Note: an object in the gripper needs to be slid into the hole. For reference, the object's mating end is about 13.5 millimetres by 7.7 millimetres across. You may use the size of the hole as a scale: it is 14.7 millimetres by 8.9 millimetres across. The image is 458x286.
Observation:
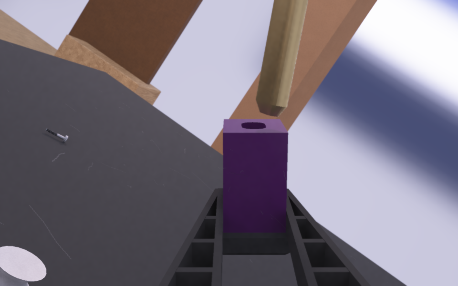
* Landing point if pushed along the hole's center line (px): (268,129)
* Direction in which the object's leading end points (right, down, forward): [-0.17, 0.97, 0.20]
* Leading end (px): (269,114)
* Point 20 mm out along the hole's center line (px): (254,70)
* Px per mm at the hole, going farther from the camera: 0.5
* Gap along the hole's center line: 5.4 mm
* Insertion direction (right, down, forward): [0.00, 0.98, 0.21]
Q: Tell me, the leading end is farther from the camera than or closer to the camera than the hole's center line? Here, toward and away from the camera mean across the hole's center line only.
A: Closer
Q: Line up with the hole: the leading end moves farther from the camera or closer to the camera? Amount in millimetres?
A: Farther, 7.1 mm
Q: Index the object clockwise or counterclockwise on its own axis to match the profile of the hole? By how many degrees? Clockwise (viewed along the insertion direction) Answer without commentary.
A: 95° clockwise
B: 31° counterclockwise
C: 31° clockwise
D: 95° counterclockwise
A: C
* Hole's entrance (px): (253,125)
